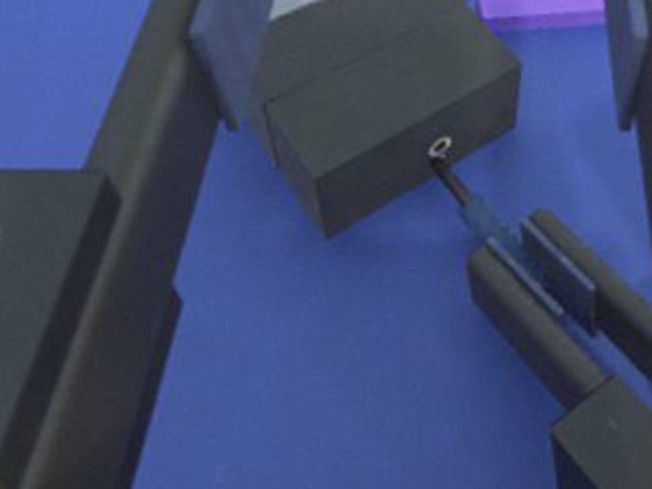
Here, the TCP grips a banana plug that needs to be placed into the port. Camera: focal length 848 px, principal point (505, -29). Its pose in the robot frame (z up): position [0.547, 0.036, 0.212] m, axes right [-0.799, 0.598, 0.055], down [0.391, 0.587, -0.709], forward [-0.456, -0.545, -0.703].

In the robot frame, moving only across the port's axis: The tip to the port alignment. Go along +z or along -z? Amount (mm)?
3.6 mm +z
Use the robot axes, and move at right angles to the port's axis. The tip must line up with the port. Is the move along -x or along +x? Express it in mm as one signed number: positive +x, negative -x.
-2.2
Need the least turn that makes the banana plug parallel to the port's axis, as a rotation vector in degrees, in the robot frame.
[-1, 0, 0]
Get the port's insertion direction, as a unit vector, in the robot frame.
[0.00, -1.00, 0.00]
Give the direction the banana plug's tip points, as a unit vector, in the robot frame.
[0.00, -1.00, -0.01]
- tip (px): (434, 159)
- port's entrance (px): (439, 146)
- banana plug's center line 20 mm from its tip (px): (477, 213)
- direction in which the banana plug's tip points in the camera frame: [-0.60, -0.58, 0.55]
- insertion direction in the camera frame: [-0.60, -0.59, 0.55]
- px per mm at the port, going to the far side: 1.7
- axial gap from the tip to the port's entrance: 0.8 mm
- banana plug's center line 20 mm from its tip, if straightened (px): (477, 214)
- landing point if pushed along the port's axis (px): (433, 157)
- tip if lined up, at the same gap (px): (441, 148)
